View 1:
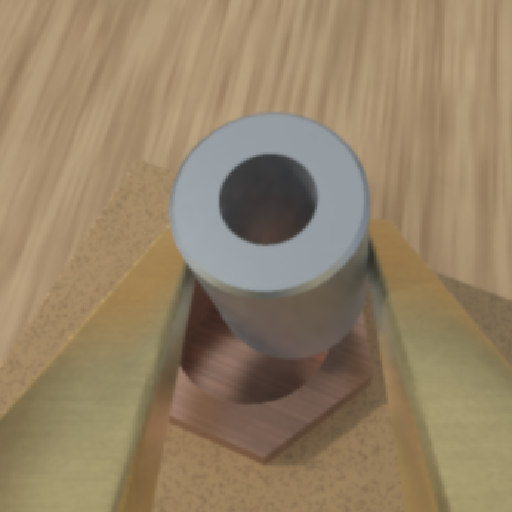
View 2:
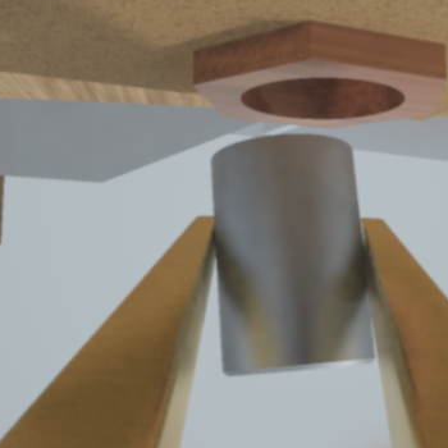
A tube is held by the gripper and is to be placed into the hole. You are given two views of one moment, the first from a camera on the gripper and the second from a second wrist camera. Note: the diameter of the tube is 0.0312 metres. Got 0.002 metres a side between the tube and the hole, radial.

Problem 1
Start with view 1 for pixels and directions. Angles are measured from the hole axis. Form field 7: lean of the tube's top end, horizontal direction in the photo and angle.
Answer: Left, 6°
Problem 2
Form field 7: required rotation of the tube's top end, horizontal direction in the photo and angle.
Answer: Right, 6°
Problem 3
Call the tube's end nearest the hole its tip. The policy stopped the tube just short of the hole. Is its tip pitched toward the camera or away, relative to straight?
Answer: Its tip is pitched away from the camera.
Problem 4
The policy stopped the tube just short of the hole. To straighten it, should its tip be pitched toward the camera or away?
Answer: Its tip should be pitched toward the camera.
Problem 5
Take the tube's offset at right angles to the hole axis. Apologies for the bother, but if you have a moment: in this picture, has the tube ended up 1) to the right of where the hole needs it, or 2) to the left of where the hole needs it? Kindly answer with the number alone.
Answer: 1
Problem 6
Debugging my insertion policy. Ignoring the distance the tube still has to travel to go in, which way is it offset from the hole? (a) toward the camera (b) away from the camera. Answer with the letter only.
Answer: b
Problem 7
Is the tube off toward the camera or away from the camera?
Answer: away from the camera
